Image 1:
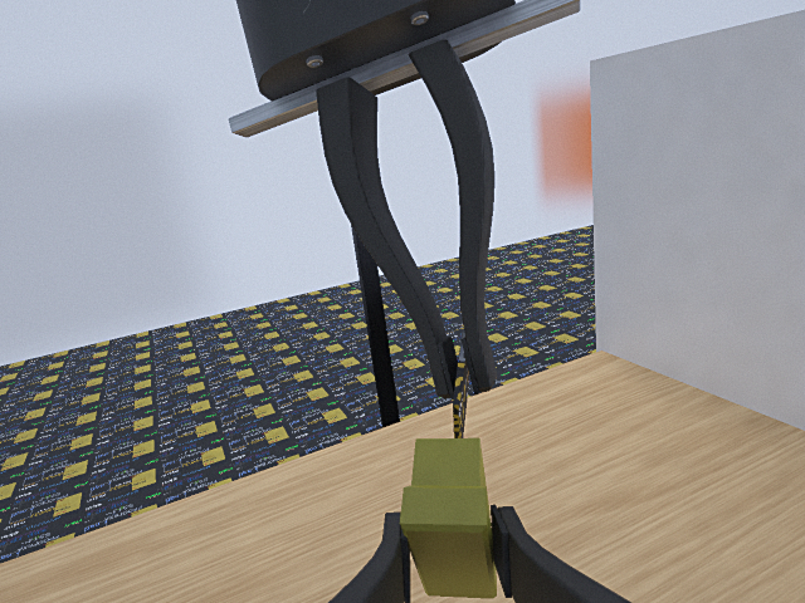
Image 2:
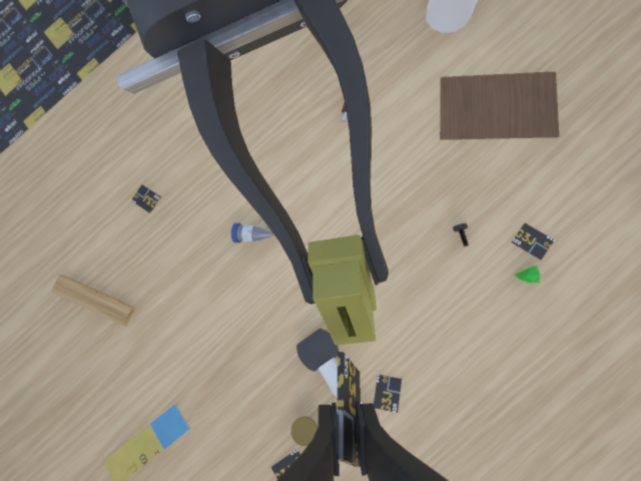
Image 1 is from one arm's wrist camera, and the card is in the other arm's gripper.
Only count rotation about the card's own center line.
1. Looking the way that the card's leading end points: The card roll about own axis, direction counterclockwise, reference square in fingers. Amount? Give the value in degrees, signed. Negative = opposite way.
16.8
